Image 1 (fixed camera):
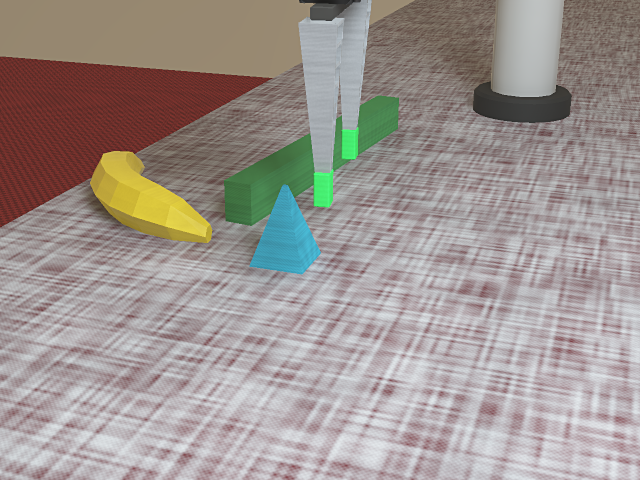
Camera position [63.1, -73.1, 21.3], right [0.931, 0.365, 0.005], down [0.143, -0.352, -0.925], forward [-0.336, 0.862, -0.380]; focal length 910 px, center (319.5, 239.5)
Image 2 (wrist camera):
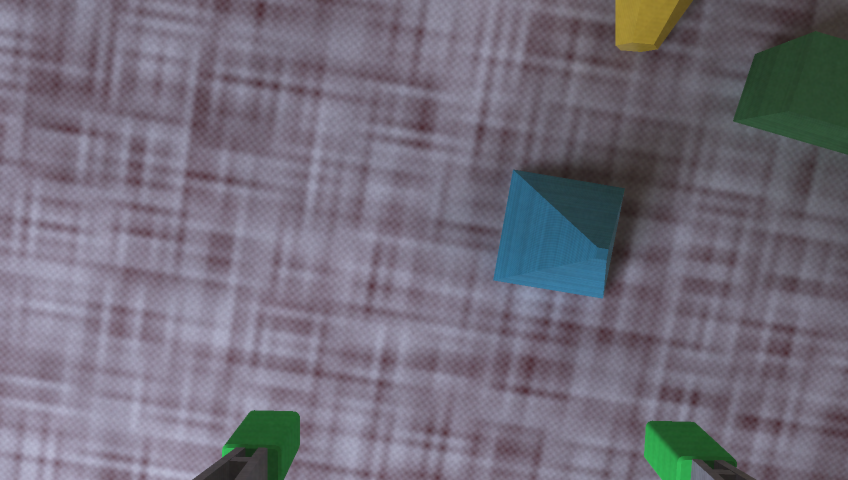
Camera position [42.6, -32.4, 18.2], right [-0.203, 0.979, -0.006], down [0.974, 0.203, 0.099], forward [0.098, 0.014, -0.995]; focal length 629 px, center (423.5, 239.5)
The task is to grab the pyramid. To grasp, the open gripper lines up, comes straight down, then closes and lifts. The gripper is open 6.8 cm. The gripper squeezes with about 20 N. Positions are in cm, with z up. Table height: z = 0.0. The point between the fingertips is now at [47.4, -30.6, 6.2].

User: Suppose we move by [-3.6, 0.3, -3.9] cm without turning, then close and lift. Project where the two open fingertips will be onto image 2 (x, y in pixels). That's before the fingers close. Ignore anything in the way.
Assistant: [368, 237] and [636, 244]

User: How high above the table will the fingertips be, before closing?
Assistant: 2.3 cm

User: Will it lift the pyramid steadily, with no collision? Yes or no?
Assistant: Yes

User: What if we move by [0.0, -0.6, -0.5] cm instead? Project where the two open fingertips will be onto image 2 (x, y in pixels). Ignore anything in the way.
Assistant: [276, 415] and [608, 424]
